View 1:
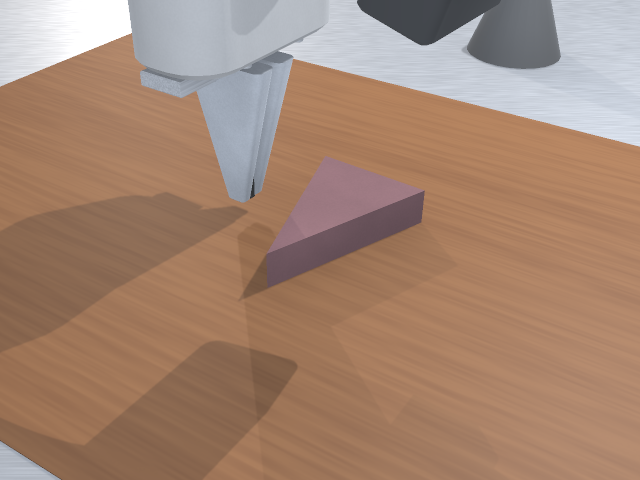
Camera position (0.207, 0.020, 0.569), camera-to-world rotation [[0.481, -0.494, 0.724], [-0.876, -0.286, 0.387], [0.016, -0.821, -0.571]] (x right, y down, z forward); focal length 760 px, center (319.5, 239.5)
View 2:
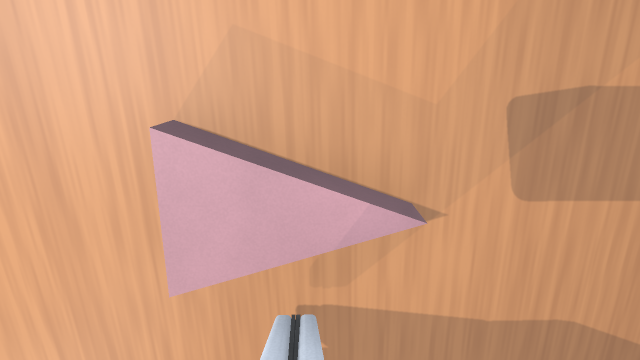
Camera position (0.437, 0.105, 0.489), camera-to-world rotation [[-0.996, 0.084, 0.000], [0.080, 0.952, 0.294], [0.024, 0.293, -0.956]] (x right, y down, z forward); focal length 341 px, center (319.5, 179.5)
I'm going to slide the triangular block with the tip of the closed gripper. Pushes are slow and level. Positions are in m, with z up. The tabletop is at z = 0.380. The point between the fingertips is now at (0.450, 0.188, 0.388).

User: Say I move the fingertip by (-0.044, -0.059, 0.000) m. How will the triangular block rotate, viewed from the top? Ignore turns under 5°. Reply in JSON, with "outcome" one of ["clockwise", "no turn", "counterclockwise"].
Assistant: {"outcome": "counterclockwise"}

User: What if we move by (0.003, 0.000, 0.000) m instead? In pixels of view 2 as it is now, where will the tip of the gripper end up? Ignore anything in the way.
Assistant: (286, 324)
